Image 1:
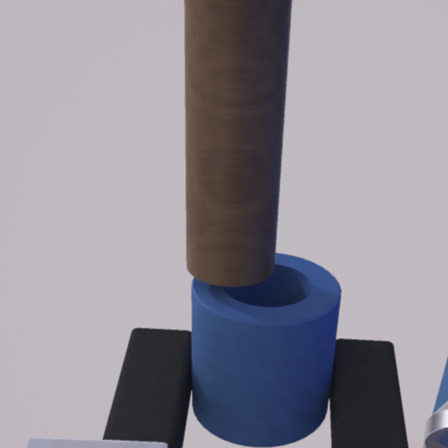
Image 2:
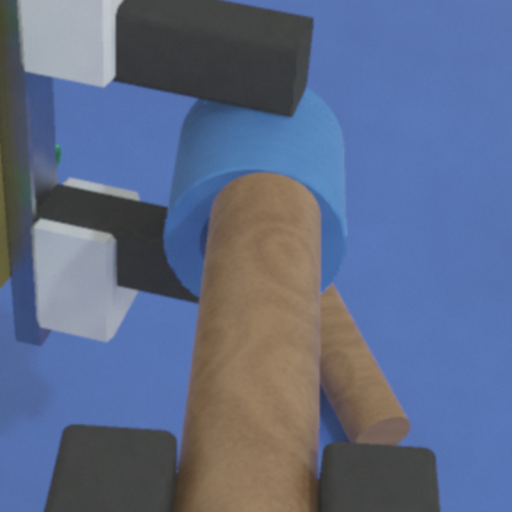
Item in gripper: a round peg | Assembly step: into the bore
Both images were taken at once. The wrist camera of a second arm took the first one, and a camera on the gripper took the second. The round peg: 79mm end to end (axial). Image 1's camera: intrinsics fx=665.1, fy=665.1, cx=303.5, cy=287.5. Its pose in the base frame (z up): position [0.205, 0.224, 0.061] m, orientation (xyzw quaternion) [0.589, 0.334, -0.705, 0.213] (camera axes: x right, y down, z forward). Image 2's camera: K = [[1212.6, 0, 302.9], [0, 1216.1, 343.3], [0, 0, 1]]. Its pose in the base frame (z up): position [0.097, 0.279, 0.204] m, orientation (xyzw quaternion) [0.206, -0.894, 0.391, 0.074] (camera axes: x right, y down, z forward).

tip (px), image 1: [230, 265]
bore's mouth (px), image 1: [267, 283]
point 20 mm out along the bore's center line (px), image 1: [272, 187]
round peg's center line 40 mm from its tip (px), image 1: [237, 51]
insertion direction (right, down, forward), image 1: [-0.08, 0.87, 0.48]
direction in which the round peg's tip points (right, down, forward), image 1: [-0.08, 0.87, 0.49]
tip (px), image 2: [265, 219]
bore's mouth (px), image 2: [255, 245]
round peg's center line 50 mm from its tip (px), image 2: [249, 453]
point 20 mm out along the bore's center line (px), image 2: [249, 325]
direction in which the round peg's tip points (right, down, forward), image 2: [0.02, -0.65, 0.76]
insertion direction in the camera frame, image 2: [0.01, -0.65, 0.76]
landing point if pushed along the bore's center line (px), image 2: [266, 208]
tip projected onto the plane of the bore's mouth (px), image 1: [230, 278]
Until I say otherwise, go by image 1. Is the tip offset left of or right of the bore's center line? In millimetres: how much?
left, 7.3 mm
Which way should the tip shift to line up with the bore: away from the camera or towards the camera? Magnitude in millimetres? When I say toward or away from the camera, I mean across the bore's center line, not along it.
towards, 1.5 mm
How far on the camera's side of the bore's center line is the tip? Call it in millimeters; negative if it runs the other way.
-1.5
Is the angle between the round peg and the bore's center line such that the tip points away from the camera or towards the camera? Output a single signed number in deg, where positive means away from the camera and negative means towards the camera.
0
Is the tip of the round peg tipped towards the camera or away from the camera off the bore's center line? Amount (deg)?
0°
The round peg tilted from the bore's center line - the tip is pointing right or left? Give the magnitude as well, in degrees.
0°
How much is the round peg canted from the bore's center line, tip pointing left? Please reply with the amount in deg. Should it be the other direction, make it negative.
0
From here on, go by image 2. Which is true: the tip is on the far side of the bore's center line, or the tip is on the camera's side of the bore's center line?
camera's side
